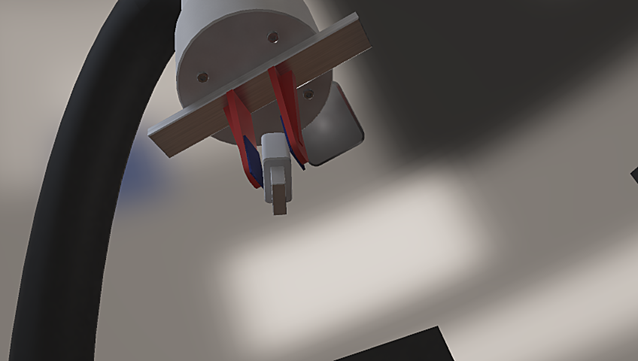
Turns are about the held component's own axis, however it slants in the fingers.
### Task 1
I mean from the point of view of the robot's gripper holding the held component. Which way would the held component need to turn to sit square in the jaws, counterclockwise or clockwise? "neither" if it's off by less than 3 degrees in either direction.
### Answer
Clockwise
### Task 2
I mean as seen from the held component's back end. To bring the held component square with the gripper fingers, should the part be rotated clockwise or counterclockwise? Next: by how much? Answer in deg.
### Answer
Clockwise, 28 degrees
